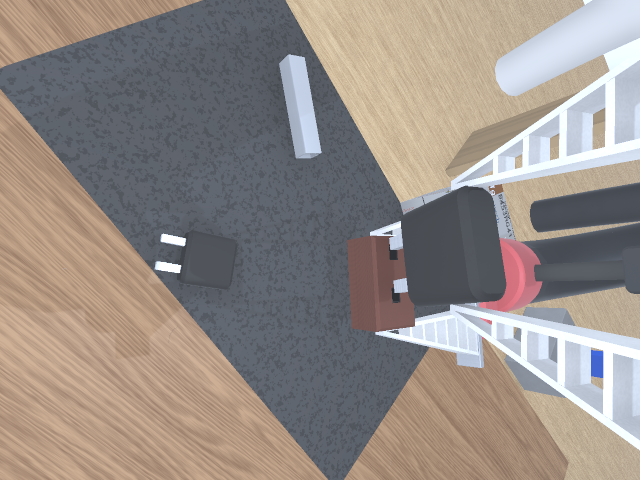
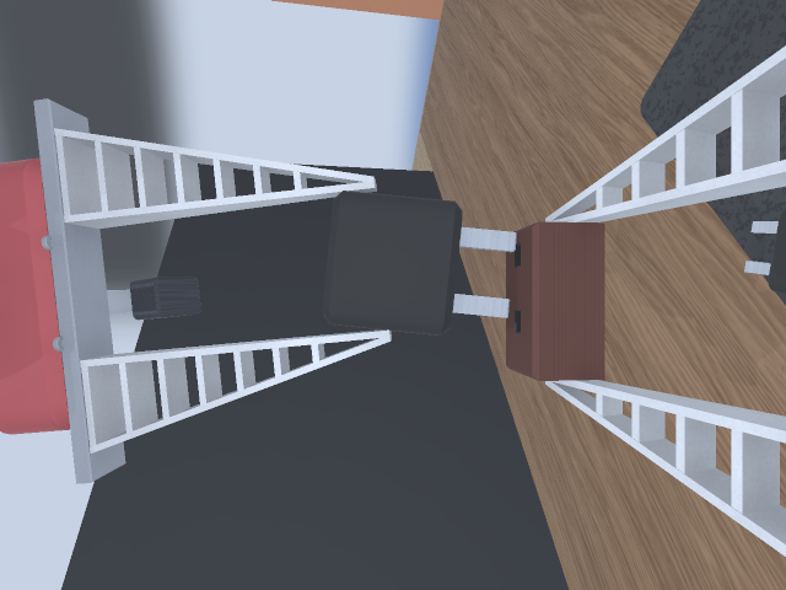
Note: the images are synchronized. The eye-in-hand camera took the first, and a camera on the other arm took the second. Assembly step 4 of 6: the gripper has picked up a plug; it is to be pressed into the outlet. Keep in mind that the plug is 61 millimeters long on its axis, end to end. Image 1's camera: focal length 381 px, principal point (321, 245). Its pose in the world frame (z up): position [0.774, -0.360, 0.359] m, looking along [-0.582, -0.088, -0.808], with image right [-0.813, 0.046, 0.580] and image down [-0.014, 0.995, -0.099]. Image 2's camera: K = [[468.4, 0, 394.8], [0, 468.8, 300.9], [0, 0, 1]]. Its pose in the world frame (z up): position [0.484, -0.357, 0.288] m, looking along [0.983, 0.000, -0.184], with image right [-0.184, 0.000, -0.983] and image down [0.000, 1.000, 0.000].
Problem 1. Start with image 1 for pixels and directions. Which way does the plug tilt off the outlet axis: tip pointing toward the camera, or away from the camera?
away

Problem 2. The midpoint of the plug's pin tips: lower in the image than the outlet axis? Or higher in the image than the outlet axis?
higher

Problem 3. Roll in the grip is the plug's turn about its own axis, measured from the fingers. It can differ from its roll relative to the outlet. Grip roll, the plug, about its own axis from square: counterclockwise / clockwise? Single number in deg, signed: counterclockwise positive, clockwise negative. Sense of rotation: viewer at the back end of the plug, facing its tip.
-0.4

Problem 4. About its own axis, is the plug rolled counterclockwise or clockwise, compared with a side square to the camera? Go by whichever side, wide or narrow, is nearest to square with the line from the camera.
clockwise

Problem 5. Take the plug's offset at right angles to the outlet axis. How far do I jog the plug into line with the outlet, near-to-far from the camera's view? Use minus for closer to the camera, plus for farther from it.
+1.1 mm

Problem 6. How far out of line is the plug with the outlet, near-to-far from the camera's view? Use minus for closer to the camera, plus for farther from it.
-1.1 mm

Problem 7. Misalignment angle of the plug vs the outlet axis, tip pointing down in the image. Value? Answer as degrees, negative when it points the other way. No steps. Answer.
+5.9

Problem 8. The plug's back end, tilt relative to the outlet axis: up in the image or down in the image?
up
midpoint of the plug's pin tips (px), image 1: (394, 265)
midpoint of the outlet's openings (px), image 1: (394, 273)
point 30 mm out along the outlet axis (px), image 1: (440, 271)
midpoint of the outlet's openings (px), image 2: (517, 288)
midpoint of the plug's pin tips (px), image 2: (511, 275)
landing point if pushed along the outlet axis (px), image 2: (516, 275)
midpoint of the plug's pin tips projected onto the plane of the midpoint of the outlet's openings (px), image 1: (392, 265)

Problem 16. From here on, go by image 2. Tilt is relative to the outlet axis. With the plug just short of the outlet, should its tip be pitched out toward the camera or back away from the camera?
Back away from the camera

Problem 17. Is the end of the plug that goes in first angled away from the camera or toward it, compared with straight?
toward

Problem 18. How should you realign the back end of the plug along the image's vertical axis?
Tilt it down

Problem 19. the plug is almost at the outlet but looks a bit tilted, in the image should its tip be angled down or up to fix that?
its tip should be angled up.
